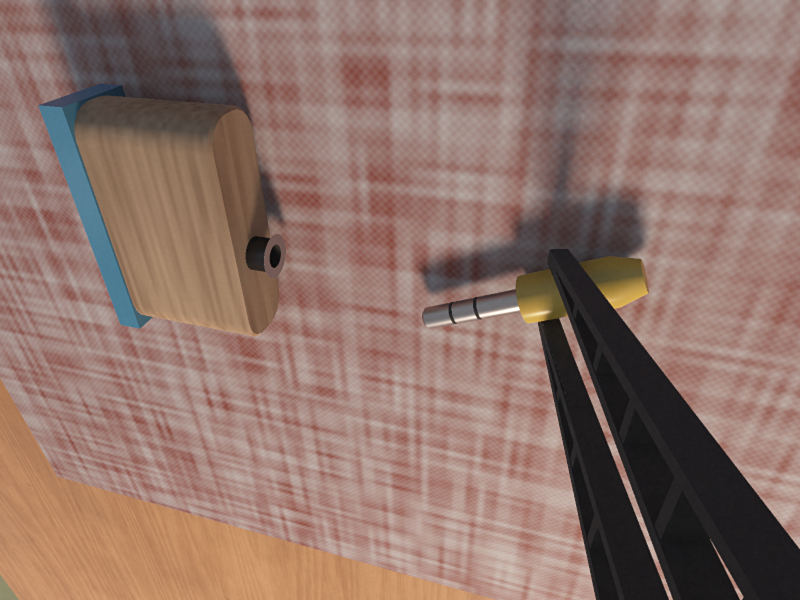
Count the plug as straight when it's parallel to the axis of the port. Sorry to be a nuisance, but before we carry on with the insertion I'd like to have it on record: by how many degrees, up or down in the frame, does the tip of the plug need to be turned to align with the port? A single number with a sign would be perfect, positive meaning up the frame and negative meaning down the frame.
+19°

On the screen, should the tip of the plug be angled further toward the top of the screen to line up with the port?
Yes

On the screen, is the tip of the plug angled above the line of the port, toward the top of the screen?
No

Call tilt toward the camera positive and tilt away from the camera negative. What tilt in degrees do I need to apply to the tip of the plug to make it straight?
+16°

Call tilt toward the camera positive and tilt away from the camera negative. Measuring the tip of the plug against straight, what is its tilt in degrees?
-16°

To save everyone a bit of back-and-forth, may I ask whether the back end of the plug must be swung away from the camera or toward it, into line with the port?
Away

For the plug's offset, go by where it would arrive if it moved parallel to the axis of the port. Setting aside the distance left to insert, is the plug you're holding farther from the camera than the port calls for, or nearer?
Farther

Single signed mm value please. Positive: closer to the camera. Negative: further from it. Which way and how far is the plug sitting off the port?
-13

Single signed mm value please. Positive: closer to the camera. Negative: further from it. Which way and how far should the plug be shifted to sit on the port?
13

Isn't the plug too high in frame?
No
